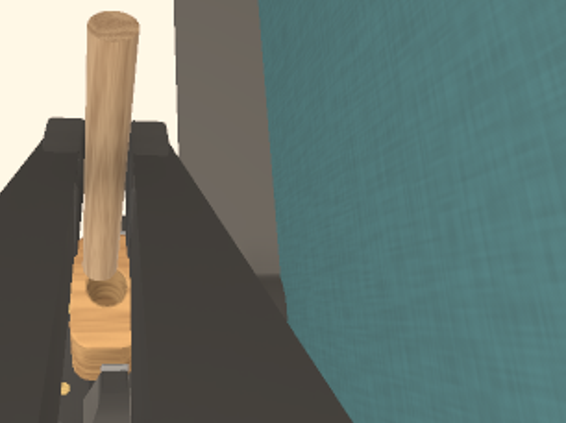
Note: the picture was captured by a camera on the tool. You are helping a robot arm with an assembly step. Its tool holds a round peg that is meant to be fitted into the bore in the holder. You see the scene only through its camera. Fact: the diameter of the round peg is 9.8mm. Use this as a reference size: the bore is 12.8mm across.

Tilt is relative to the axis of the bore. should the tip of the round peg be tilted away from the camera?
yes
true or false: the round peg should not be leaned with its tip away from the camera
false
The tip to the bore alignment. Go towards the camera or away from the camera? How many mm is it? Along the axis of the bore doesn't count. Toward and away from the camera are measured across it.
Away, 3.4 mm
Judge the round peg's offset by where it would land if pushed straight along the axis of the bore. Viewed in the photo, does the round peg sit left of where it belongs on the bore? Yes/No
Yes
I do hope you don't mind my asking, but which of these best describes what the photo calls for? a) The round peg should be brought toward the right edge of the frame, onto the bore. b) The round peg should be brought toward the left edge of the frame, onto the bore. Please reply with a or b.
a
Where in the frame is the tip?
(100, 265)
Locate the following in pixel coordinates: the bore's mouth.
(107, 285)
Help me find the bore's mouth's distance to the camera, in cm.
19.8 cm
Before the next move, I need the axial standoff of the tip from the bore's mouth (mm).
23.6 mm
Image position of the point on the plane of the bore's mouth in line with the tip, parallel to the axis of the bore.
(98, 295)
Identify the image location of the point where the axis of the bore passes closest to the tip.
(109, 254)
